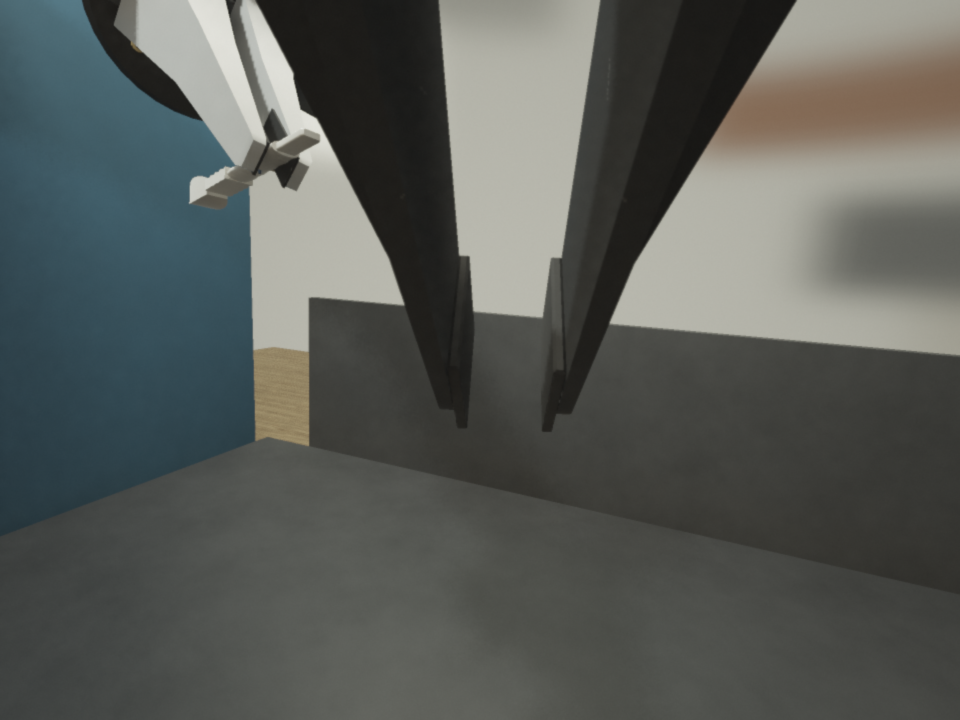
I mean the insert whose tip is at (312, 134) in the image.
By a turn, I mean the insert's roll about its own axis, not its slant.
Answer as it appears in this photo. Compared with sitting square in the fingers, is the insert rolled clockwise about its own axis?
No
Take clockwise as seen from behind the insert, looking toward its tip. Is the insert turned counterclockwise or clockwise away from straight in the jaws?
Clockwise
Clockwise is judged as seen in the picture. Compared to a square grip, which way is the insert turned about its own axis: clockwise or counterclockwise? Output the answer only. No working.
Counterclockwise
